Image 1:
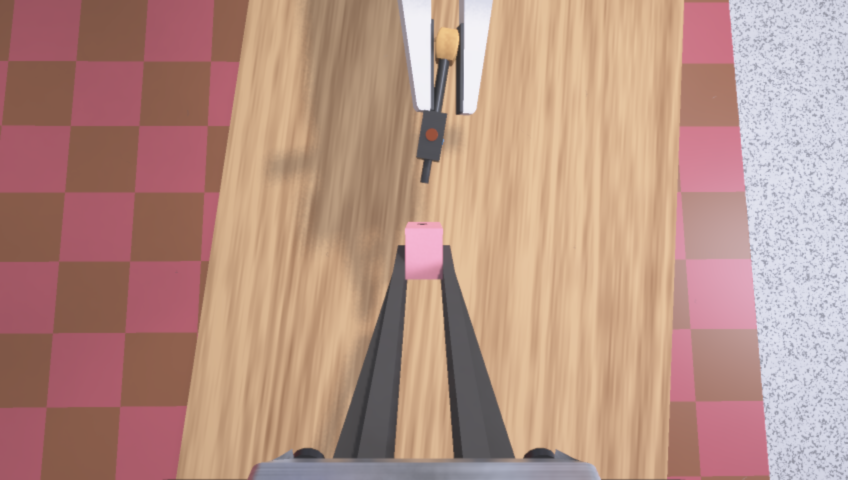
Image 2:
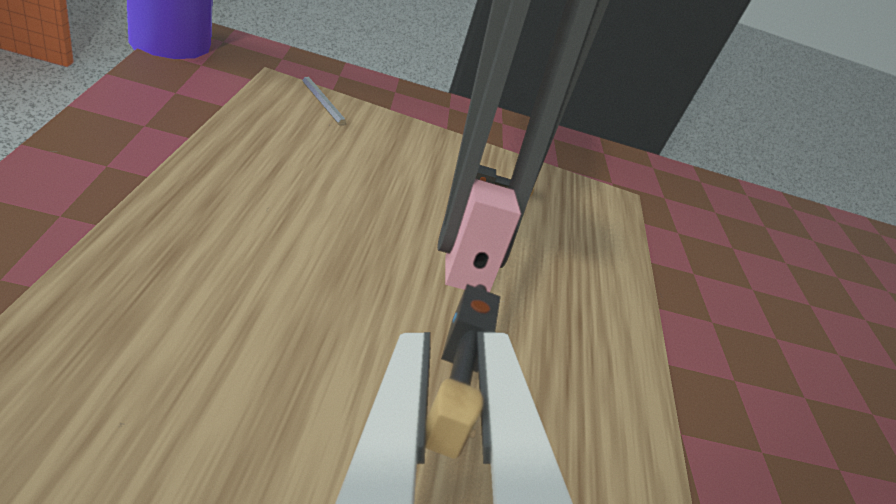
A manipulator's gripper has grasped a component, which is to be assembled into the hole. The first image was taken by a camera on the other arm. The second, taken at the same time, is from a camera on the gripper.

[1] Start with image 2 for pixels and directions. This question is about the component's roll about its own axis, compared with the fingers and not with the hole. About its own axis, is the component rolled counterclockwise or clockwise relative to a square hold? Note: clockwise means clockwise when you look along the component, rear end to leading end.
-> Clockwise
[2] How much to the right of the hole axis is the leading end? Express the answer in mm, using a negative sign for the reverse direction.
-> -1
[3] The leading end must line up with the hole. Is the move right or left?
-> Right
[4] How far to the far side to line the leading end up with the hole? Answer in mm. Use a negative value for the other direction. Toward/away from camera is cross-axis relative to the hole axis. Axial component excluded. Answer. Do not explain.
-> -1
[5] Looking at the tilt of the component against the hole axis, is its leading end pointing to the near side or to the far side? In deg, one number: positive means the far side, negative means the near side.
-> +4
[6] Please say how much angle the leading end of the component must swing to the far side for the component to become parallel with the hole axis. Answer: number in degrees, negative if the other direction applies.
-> -4
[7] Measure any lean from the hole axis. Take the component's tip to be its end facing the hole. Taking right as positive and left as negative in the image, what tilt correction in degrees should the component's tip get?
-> -9°
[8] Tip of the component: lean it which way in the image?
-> Left
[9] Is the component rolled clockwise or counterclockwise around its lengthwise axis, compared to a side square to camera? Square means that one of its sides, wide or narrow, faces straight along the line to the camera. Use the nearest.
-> Clockwise
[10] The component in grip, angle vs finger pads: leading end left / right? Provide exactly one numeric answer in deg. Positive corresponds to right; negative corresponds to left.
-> +8
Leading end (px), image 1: (424, 183)
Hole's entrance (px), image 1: (422, 224)
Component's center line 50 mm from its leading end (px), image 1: (445, 51)
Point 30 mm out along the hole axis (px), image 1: (422, 146)
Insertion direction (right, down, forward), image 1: [0.00, 0.99, 0.13]
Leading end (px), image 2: (479, 291)
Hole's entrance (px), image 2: (480, 260)
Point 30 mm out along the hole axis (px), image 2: (487, 317)
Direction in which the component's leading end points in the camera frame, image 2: [0.14, -0.40, 0.91]
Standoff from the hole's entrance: 16 mm
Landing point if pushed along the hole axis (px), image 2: (476, 263)
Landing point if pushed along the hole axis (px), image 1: (424, 223)
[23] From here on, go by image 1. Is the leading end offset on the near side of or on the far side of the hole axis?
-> Far side
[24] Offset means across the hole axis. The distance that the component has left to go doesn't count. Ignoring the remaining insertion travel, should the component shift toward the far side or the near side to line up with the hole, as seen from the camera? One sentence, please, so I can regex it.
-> It should shift toward the near side.
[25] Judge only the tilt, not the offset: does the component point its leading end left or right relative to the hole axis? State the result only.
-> Left
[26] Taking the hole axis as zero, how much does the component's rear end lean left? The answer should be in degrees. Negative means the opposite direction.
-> -9
